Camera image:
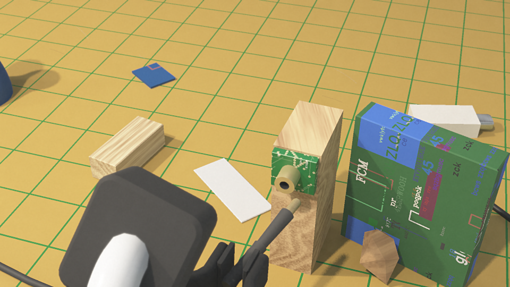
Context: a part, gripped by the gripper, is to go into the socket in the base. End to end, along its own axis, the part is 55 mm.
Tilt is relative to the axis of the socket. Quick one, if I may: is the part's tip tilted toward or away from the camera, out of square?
Toward
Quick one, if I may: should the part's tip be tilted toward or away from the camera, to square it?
Away
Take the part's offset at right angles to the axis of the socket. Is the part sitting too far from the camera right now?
No
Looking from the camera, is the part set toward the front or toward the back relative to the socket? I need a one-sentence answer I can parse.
It is set toward the front.
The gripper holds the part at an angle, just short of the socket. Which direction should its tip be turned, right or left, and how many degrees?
Left, 12 degrees
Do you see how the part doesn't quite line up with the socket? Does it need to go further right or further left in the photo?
It needs to go further left.
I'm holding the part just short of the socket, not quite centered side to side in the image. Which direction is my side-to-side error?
Rightward.
